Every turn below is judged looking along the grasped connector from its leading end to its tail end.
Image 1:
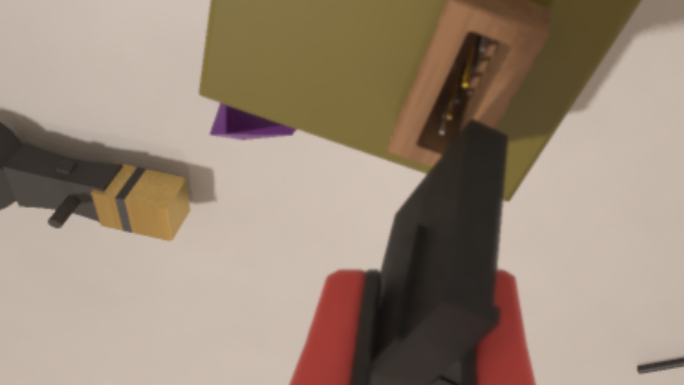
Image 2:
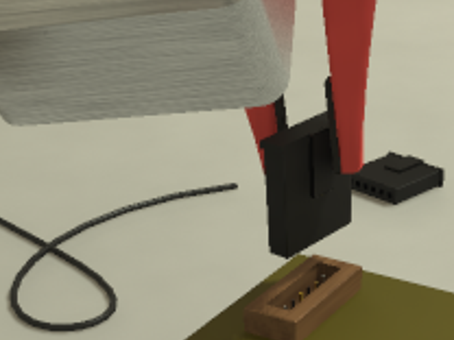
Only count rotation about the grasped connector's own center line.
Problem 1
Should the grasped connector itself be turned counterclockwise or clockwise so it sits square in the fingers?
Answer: clockwise
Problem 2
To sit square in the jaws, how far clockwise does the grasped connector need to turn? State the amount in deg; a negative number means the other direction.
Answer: 29
